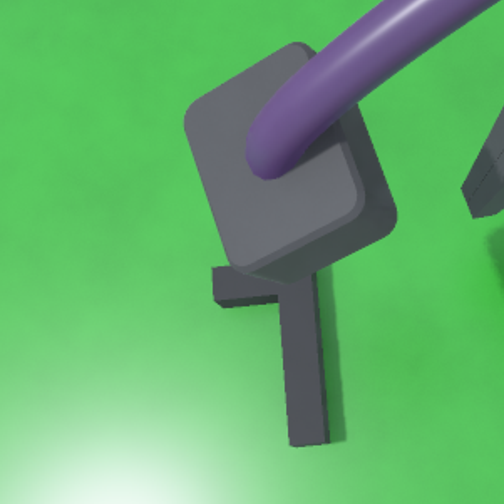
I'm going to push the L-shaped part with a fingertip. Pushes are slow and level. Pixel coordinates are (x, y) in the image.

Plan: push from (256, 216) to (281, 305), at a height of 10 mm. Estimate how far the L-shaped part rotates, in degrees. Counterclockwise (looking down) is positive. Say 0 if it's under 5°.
0

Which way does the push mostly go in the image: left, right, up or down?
down
